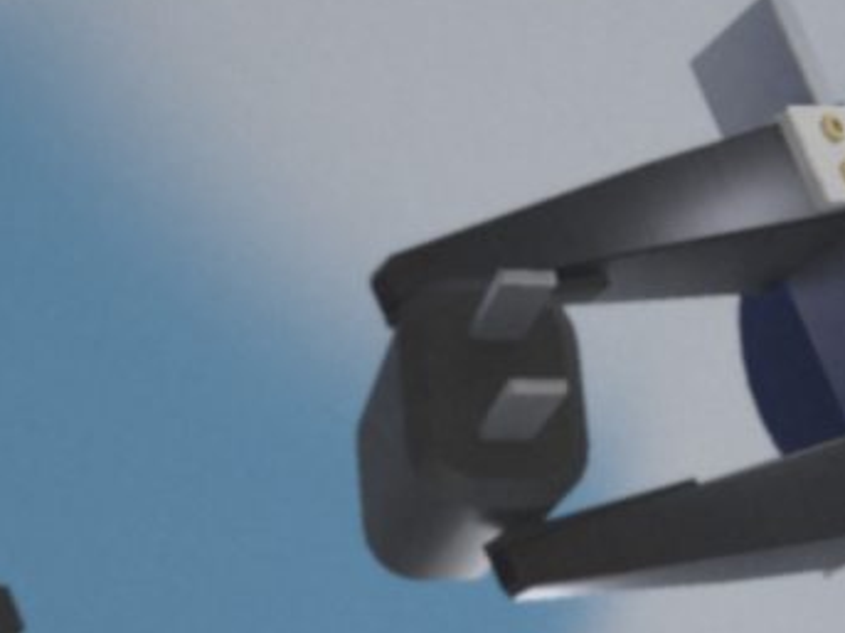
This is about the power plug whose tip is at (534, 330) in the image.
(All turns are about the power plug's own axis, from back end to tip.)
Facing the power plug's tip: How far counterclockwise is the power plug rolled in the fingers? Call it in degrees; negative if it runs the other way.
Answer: -18
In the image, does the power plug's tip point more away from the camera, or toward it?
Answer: toward
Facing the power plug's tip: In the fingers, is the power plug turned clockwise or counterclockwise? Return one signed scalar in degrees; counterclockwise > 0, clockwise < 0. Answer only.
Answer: -18
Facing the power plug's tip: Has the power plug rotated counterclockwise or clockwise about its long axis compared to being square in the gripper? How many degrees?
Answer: 18 degrees clockwise
